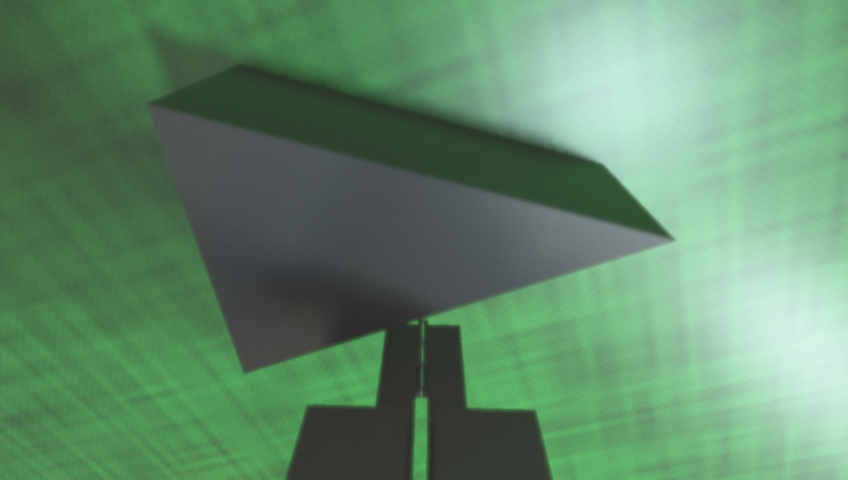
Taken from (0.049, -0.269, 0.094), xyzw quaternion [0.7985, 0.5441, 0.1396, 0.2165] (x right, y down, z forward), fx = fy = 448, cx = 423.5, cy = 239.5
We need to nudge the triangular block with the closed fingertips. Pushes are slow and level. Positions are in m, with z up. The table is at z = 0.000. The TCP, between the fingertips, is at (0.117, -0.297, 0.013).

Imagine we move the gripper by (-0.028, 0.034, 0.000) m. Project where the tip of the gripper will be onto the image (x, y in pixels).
(531, 184)

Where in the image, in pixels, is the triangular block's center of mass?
(369, 208)

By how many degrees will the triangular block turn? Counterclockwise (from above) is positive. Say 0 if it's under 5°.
27
